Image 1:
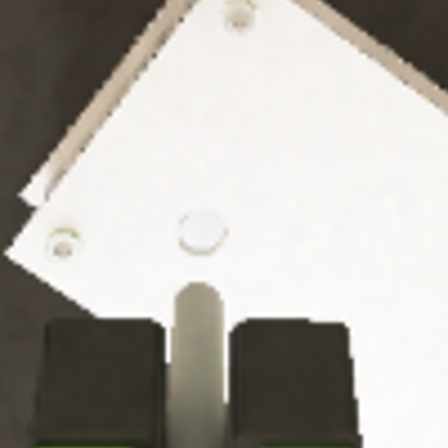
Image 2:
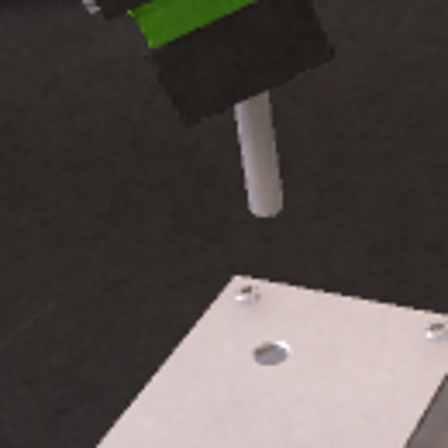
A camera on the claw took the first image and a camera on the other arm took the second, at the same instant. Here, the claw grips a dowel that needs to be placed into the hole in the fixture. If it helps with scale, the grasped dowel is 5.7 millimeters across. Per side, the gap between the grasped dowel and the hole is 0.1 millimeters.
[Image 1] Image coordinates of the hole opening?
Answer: (201, 233)

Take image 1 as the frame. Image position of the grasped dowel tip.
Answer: (198, 303)

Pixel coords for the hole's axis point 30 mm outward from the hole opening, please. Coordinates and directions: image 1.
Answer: (210, 329)

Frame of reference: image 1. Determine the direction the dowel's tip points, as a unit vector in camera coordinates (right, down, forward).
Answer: [-0.04, -0.21, 0.98]

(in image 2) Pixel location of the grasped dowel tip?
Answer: (267, 208)

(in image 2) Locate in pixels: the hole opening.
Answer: (271, 353)

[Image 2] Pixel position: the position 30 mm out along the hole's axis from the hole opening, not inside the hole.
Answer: (251, 214)

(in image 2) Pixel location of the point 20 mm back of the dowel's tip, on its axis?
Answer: (252, 106)

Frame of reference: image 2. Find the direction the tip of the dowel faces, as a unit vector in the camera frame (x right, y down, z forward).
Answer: [0.08, 0.89, 0.45]

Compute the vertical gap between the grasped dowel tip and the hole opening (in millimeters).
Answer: 29.6 mm

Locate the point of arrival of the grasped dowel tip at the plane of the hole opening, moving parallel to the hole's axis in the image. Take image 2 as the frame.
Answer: (286, 345)

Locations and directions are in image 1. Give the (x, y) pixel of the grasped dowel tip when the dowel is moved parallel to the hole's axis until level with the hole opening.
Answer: (191, 212)

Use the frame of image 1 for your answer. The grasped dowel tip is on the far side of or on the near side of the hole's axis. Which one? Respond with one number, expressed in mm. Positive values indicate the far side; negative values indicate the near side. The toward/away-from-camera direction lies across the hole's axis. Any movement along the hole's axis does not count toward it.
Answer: -3.0

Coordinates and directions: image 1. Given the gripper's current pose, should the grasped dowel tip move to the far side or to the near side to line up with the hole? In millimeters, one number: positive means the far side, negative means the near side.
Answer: +3.0

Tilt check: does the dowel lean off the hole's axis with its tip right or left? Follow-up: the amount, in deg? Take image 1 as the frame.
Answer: right, 2°

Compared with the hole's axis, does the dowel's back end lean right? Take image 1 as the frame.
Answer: no
